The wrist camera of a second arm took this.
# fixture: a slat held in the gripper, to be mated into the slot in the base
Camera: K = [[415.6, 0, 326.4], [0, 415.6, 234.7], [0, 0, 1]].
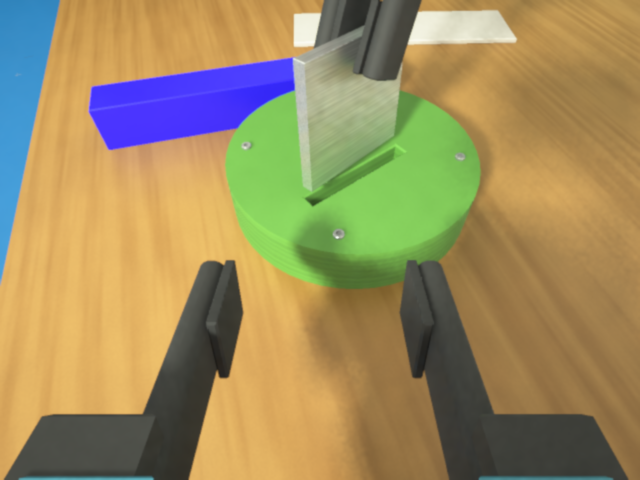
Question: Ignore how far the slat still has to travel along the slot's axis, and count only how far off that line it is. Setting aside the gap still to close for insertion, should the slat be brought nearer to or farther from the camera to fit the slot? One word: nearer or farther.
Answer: nearer

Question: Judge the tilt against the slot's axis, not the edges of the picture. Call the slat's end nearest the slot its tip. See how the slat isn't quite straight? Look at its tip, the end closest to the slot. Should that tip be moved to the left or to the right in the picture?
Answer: Left

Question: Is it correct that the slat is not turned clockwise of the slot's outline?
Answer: Yes

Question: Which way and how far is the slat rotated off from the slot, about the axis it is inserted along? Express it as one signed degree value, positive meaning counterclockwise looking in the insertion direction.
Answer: +7.1°

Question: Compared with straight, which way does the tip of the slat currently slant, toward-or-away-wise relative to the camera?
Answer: Toward the camera

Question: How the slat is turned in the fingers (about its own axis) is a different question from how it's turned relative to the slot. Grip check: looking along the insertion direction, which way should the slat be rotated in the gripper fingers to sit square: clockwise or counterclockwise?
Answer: Counterclockwise

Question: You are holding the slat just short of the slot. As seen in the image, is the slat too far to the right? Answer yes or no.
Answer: No
